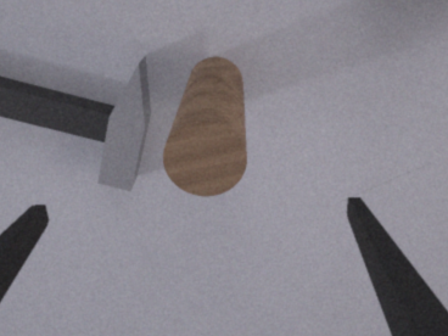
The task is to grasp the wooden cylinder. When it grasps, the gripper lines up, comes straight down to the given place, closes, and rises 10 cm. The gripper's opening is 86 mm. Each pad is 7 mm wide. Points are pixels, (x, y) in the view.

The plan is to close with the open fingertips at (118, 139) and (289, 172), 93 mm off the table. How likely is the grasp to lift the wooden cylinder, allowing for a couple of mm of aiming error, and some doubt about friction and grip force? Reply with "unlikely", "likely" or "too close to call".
too close to call
